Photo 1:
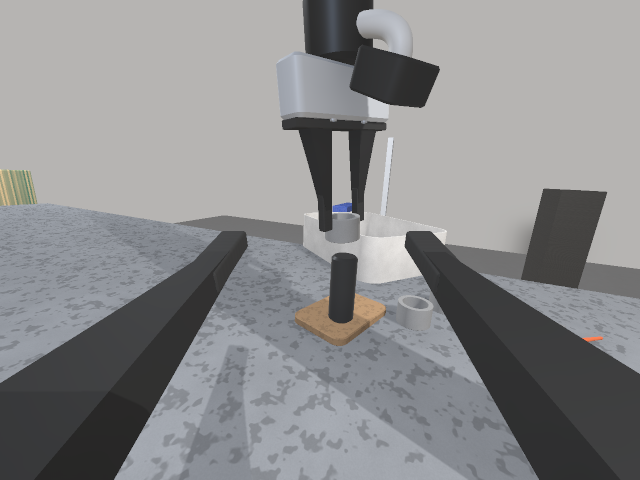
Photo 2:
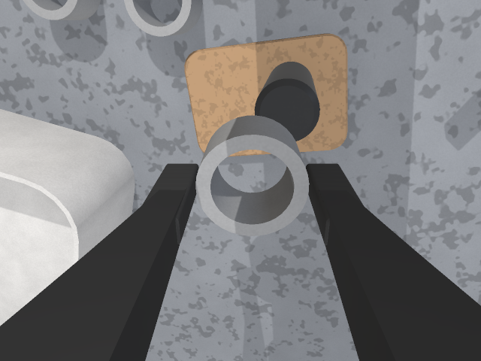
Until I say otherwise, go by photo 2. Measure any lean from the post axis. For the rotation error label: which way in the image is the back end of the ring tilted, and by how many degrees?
Right, 7°

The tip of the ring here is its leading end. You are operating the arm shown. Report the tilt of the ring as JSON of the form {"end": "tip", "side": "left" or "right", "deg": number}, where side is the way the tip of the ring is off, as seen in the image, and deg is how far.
{"end": "tip", "side": "left", "deg": 7}

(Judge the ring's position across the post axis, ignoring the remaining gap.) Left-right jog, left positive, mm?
-7.2 mm

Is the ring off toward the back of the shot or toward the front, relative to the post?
Toward the back

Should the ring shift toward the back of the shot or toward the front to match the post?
Toward the front
